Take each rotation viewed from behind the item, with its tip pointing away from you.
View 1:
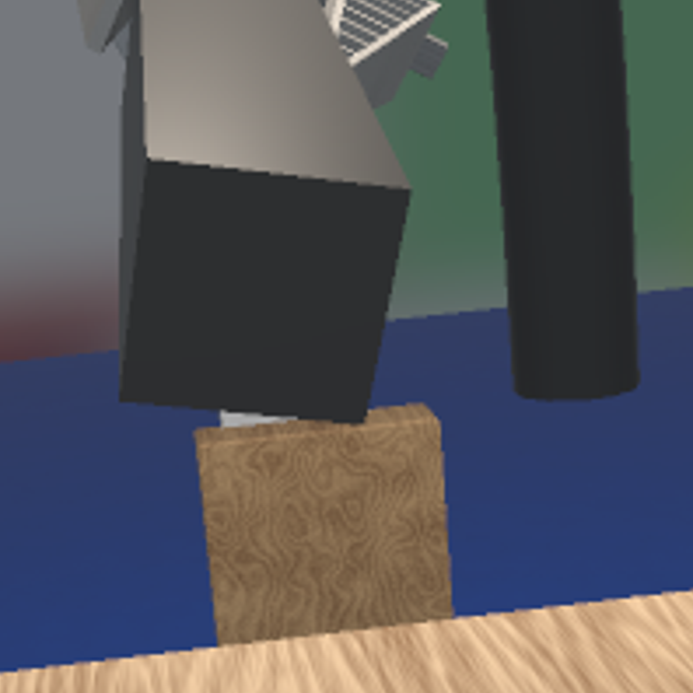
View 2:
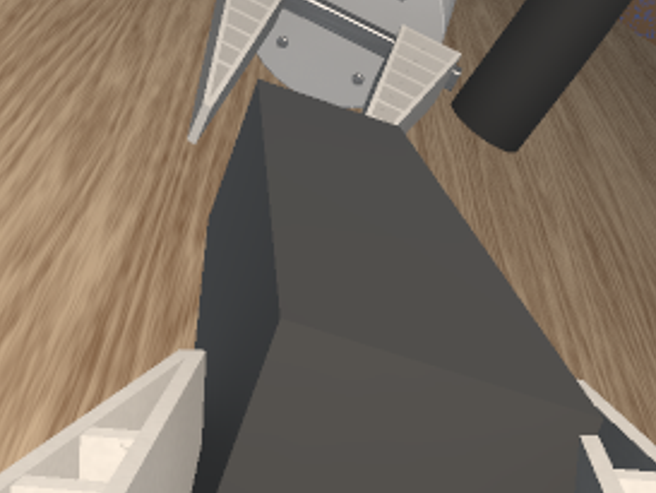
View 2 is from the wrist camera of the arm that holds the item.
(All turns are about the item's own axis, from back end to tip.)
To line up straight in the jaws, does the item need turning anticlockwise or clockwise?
Anticlockwise
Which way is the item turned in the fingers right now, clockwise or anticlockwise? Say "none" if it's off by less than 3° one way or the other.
Clockwise
